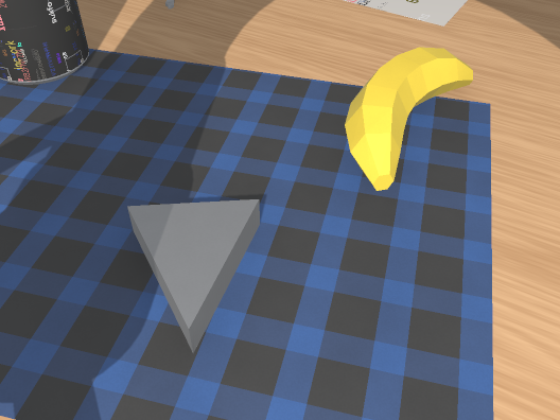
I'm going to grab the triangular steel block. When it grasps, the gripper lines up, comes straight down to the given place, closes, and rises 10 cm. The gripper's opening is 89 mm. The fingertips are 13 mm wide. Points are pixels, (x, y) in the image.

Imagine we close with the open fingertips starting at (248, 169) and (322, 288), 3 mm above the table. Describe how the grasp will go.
The fingers miss it, and close on air.
